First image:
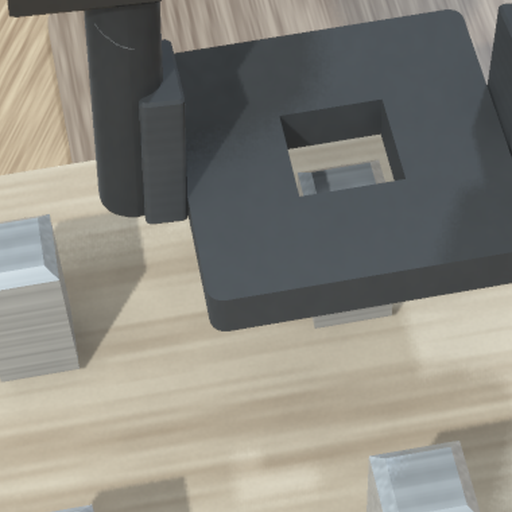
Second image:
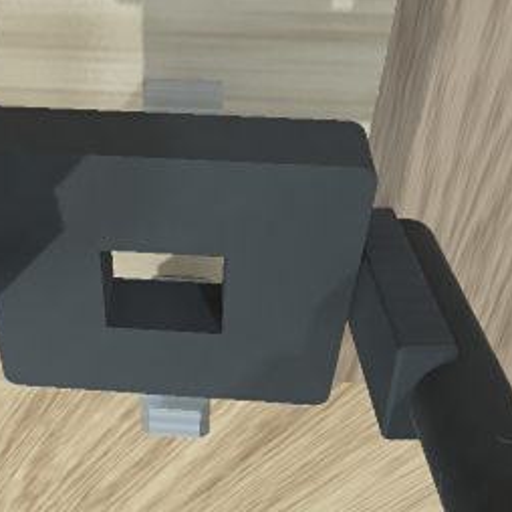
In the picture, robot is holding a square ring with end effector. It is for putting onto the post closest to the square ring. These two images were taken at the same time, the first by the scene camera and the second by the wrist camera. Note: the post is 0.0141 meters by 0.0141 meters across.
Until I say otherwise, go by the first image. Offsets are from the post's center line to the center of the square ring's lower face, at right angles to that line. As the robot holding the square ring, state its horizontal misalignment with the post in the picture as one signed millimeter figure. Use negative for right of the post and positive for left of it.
+1 mm
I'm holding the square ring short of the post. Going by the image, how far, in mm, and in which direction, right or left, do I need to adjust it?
1 mm, right
